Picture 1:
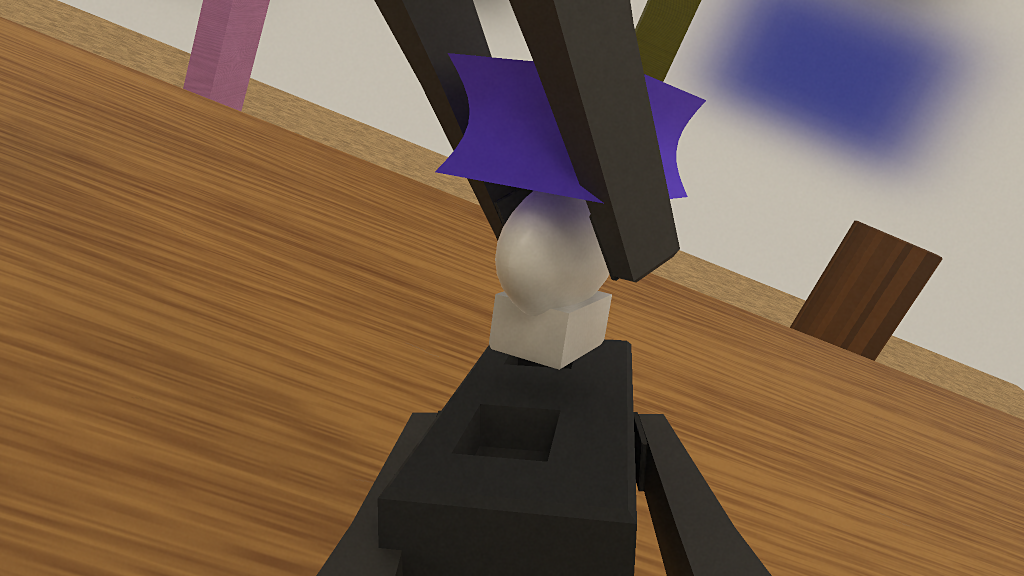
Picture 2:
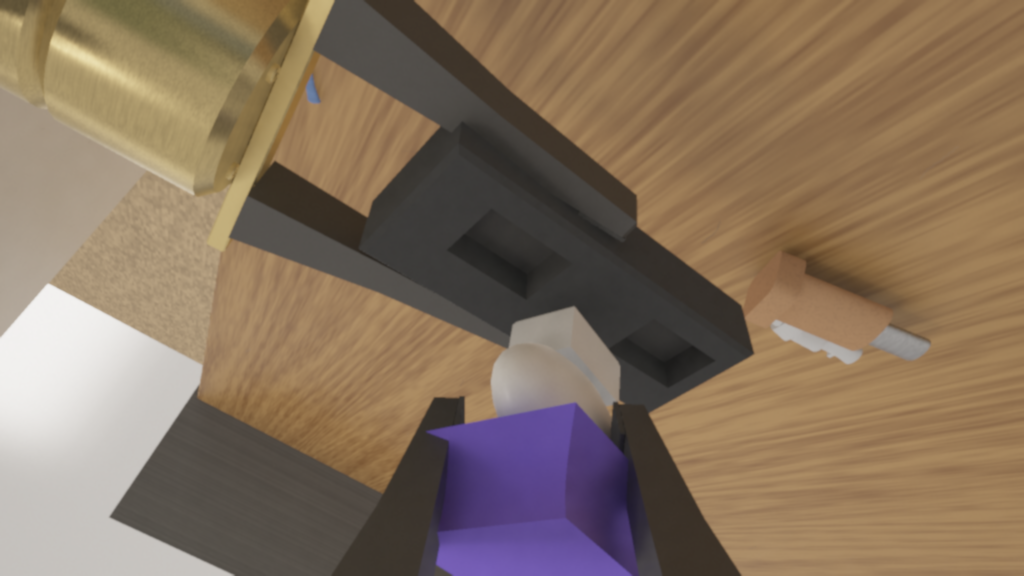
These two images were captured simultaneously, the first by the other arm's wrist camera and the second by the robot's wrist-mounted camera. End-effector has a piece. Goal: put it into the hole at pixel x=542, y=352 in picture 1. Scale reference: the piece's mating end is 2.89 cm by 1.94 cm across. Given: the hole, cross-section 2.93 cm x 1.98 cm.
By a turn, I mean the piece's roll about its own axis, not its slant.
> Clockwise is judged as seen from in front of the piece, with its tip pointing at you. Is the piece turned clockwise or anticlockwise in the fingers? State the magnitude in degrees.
32° clockwise

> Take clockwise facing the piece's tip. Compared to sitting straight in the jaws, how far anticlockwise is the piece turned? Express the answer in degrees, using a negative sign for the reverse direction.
-32

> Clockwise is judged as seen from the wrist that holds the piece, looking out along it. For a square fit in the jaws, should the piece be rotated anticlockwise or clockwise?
clockwise
